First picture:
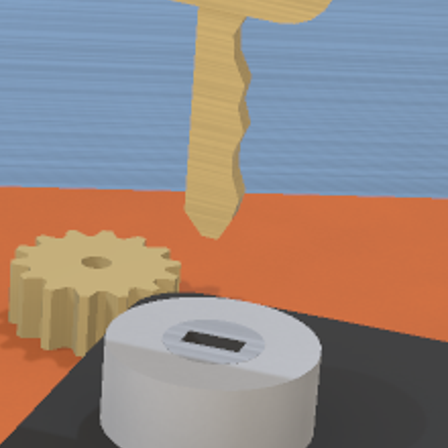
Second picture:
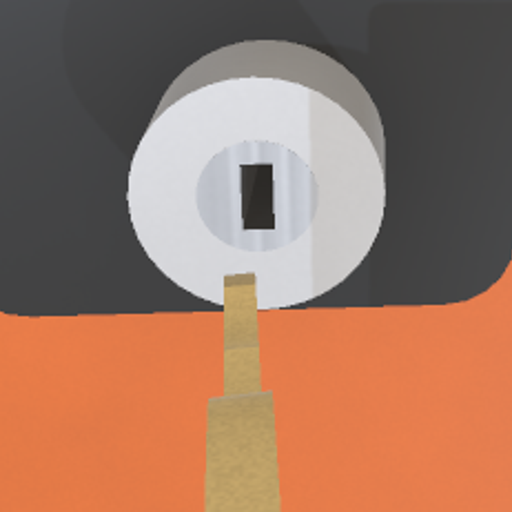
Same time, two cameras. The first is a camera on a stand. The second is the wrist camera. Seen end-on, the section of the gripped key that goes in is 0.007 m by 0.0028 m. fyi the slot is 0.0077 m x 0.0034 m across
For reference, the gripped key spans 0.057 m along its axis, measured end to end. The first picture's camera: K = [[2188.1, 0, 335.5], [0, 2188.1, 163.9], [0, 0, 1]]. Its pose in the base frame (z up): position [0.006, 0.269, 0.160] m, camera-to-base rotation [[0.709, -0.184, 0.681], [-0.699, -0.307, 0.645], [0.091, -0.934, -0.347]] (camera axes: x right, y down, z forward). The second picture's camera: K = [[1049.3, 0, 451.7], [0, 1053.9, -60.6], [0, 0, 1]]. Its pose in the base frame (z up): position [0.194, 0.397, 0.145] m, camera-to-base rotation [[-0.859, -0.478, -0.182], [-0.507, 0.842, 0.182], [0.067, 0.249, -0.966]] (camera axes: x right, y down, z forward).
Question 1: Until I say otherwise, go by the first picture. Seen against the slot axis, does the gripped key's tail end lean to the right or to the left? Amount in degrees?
Left, 0.1 degrees
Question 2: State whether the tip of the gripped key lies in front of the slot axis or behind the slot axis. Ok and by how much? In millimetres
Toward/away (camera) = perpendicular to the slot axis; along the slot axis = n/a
Behind, 0.3 mm
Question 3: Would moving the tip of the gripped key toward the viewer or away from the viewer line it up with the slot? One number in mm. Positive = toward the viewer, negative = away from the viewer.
0.3
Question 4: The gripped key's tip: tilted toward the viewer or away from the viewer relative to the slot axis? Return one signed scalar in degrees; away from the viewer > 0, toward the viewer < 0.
8.4
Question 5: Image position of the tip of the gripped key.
[213, 232]
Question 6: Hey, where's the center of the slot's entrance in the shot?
[213, 341]
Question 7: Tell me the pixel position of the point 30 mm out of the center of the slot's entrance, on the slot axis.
[231, 117]
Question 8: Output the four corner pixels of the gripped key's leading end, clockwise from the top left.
[209, 225], [225, 229], [217, 239], [201, 235]
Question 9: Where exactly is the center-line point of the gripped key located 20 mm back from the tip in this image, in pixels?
[224, 88]
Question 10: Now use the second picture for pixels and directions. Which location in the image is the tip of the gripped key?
[240, 284]
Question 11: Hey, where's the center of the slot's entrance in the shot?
[257, 196]
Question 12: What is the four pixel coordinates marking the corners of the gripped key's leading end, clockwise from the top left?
[224, 275], [254, 272], [255, 292], [225, 295]
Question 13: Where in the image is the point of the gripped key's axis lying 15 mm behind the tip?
[242, 381]
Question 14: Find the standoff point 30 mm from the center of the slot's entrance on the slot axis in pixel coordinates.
[215, 380]
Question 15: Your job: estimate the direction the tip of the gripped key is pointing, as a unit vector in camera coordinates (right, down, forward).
[-0.21, -0.21, 0.96]
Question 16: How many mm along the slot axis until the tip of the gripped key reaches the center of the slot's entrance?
14.7 mm
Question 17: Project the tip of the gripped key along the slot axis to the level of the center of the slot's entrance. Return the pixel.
[257, 206]
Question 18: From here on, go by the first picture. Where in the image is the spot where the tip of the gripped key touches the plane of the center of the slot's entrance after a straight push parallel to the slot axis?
[205, 339]
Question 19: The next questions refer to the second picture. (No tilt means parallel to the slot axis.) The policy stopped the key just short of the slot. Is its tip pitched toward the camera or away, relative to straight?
Its tip is pitched away from the camera.
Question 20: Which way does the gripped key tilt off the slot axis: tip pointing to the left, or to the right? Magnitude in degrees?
Left, 7.2 degrees
